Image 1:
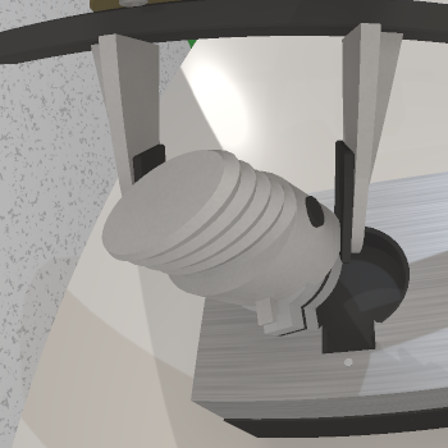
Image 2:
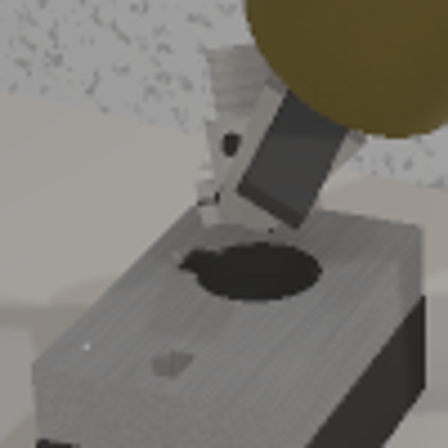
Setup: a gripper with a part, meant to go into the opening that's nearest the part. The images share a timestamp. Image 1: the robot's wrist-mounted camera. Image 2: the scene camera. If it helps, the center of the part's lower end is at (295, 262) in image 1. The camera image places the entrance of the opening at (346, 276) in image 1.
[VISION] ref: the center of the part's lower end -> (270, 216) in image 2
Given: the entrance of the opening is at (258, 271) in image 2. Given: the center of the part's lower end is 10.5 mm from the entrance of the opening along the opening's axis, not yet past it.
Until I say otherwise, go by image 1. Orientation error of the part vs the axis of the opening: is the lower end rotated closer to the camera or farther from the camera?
farther
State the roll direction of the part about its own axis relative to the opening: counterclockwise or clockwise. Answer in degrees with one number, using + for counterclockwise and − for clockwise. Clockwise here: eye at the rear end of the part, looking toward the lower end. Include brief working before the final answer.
Across its lower end, its midline runs from (286, 208) to (304, 321)
Matched to the opening, that would run from (290, 206) to (300, 322)
So it's rolled about 4° counterclockwise
So: 4
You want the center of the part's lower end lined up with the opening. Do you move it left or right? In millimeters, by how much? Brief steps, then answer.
Lower end at (295, 262), opening at (346, 276)
Gap along the axis ≈ 10.5 mm
Pushed straight in, it lands at (305, 283)
Its miss has a component of 40.0 px left
Scale that way ≈ 3.88 px/mm
Offset = 40.0 / 3.88 = 10.3 mm
So: right, 10.3 mm
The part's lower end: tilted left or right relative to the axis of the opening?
right
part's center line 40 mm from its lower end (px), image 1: (168, 211)
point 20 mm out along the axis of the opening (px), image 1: (330, 230)
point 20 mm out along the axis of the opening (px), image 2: (255, 200)
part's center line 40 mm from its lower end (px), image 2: (244, 58)
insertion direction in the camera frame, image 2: [-0.01, 0.82, 0.58]
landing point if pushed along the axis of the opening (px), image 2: (271, 253)
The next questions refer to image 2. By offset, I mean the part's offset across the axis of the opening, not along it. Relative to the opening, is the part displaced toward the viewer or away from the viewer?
Away from the viewer
